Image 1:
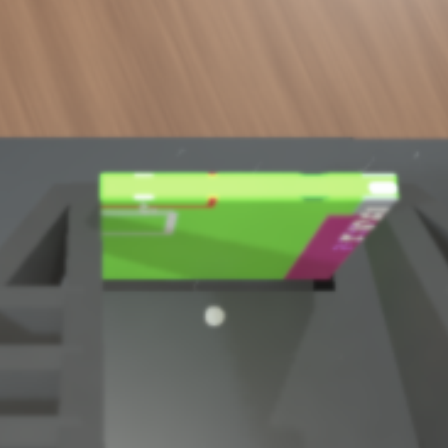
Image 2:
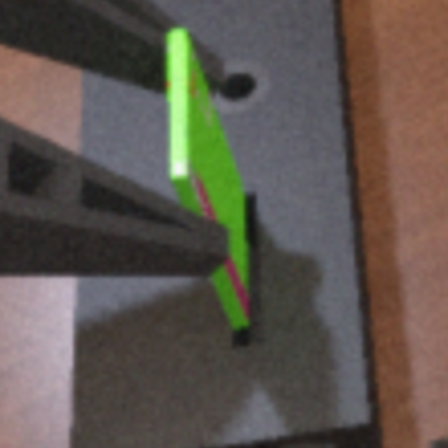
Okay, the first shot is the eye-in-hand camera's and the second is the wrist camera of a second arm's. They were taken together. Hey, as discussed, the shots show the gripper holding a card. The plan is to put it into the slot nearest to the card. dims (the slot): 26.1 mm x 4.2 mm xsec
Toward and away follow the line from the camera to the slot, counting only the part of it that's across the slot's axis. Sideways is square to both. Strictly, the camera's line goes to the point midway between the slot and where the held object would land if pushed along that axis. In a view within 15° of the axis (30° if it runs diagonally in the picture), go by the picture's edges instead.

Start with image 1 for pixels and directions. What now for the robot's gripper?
It's lined up and straight, so slide it straight in.

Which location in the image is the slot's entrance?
(213, 271)

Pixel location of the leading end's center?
(214, 269)

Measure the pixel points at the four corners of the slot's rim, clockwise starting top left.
(92, 252), (333, 252), (335, 290), (91, 290)

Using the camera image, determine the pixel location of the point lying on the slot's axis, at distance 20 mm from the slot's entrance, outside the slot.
(233, 225)

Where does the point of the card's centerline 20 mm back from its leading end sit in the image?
(234, 222)

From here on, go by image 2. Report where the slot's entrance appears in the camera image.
(245, 267)

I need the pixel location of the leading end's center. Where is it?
(238, 255)

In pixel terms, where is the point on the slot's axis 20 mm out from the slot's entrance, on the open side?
(210, 177)

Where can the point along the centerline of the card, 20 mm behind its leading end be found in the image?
(202, 163)

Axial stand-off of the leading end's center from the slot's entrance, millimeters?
2.6 mm

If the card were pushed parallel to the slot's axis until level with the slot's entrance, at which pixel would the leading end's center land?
(242, 267)

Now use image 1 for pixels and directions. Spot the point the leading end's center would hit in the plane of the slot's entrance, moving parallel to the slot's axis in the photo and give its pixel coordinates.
(212, 274)
